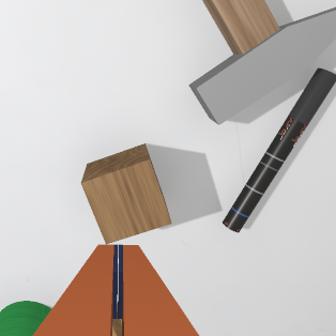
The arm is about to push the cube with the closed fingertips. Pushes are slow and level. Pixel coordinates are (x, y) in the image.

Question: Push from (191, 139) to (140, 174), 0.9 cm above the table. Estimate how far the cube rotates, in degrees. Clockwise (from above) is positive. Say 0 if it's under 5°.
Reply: 0
